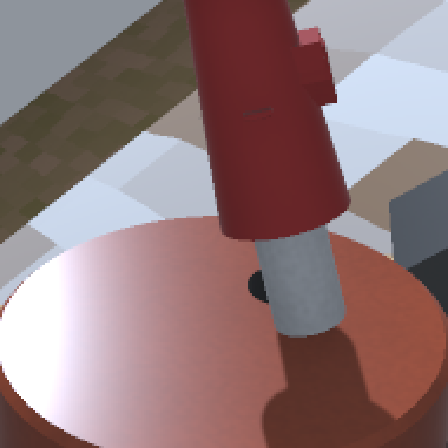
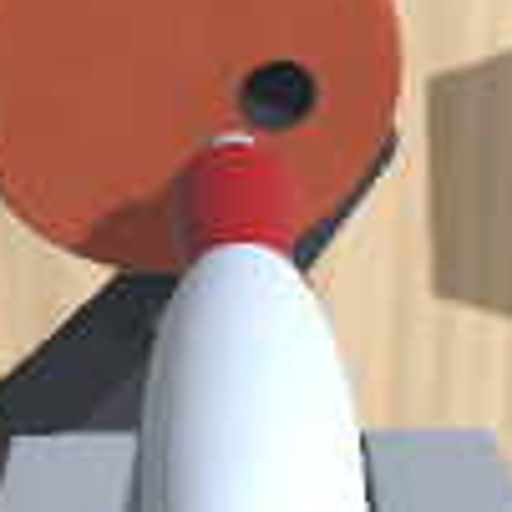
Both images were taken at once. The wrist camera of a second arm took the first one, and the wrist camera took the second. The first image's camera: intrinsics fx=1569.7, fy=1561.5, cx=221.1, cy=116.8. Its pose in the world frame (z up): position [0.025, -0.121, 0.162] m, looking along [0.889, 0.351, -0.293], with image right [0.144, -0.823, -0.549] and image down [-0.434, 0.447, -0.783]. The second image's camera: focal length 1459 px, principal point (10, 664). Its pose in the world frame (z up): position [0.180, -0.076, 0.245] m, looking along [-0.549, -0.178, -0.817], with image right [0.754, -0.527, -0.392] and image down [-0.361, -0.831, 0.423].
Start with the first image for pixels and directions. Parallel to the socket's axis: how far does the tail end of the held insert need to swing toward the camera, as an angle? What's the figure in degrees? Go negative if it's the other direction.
+9

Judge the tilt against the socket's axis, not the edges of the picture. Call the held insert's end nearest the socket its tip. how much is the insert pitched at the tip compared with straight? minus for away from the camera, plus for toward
+9°

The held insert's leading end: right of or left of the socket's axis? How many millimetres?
2 mm right

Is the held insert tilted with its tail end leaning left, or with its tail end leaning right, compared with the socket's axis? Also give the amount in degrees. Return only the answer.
14 degrees left

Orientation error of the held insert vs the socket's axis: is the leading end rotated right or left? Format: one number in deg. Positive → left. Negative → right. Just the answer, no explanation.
-14

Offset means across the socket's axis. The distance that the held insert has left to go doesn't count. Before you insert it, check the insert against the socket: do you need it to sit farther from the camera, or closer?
Farther
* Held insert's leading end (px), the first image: (310, 320)
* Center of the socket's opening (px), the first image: (286, 285)
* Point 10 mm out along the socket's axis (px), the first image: (288, 187)
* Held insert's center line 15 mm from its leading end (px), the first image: (271, 157)
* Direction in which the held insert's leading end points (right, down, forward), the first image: [0.23, 0.93, 0.27]
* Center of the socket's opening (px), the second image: (276, 96)
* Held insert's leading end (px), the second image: (230, 165)
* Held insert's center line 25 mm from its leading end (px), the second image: (237, 275)
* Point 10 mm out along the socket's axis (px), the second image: (285, 164)
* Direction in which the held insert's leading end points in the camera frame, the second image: [0.10, -0.62, 0.78]
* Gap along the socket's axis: 1 mm
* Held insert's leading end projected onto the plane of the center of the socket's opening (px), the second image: (230, 159)
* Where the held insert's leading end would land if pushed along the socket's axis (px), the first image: (310, 330)
